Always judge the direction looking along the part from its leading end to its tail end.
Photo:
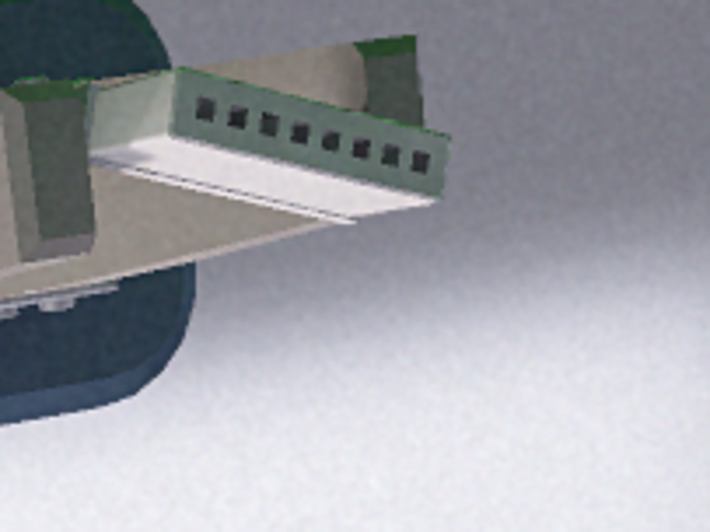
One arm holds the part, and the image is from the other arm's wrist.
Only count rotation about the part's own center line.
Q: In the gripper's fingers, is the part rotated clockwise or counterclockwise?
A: Clockwise
